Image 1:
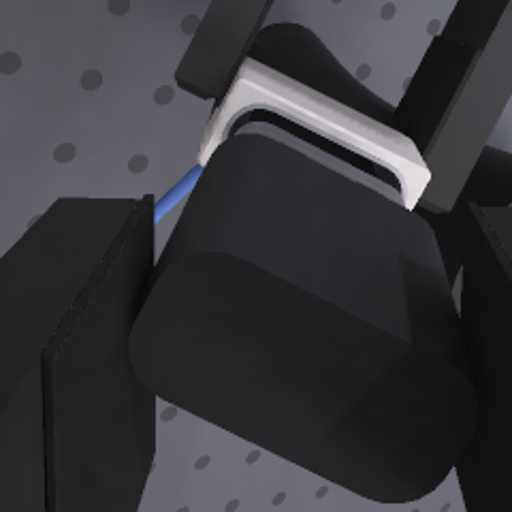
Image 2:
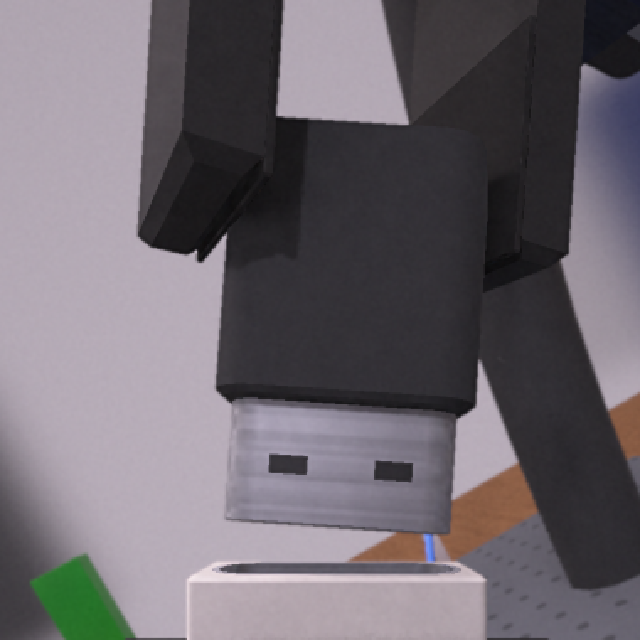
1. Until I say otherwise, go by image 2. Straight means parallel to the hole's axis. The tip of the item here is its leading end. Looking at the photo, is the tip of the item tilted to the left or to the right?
To the left.
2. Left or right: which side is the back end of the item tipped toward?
Right
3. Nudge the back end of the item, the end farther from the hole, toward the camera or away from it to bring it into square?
Toward the camera
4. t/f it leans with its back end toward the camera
false
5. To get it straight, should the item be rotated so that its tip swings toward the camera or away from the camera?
Away from the camera
